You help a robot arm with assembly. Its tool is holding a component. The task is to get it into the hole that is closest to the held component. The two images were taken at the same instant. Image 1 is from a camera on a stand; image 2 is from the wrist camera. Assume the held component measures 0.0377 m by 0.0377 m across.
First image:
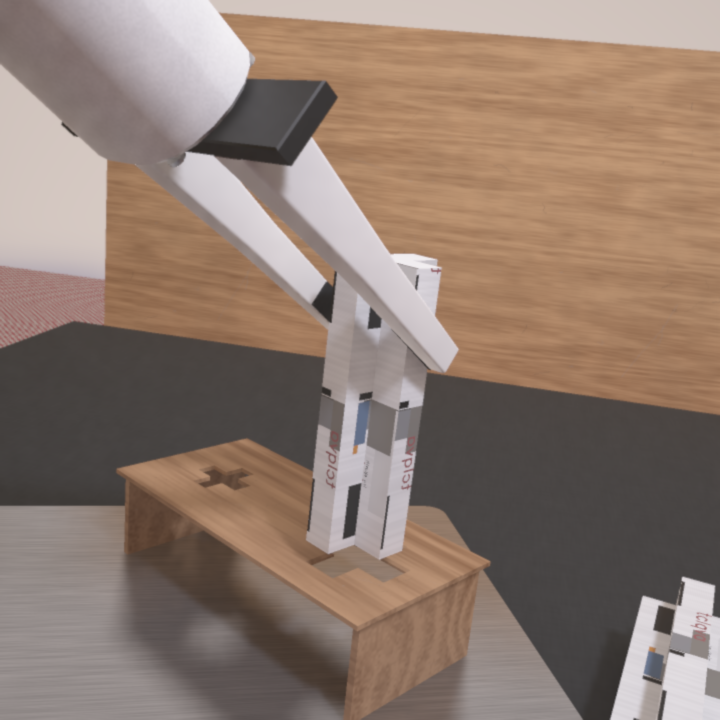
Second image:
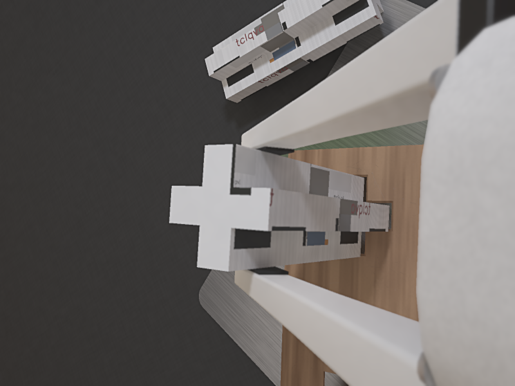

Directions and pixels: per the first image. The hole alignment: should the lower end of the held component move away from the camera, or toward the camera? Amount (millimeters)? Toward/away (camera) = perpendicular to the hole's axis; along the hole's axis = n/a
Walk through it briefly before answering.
The first image: tip at [354, 533], hole at [358, 554]
The second image: tip at [350, 216], hole at [353, 214]
Let g be the gap along the axis, d the offset away from the first image's camera, and s the offset to the right in the first image
s ≈ -2.1 mm
In the first image it looks 7.2 mm out along the axis: 0.88 g + 0.47 d = 7.2
In the second image it looks 0.9 mm across the axis (down is positive): 0.68 d - 0.73 s = 0.9
Solving: g = 8.7 mm, d = -0.9 mm
Final answer: away, 0.9 mm

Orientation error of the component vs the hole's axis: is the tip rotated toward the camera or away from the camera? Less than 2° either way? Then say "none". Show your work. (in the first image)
If it were straight, the component would be seen about 63° from end-on
It's seen about 63° from end-on
Its back end leans 63 - 63 = 0°
Final answer: none

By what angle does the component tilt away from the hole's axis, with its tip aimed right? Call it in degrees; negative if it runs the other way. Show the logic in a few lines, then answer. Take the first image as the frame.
Tip at [354, 533]
50 mm back along its center line: [370, 407]
If it were straight, that would be at [367, 407]
The difference has a component of 2.3 px right
At about 2.79 px/mm, that's 2.3 / 2.79 = 0.8 mm
Its back end leans asin(0.8 / 50) = 1° that way, so its tip points left
Final answer: -1
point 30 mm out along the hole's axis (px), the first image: [365, 480]
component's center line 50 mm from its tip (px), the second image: [301, 212]
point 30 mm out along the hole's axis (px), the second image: [327, 213]
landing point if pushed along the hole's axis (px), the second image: [356, 216]
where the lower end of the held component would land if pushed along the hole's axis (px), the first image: [352, 554]

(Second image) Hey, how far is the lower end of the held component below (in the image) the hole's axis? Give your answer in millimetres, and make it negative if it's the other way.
0.9

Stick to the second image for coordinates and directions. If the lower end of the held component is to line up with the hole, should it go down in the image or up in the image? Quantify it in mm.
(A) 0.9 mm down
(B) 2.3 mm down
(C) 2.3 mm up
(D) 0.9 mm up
D
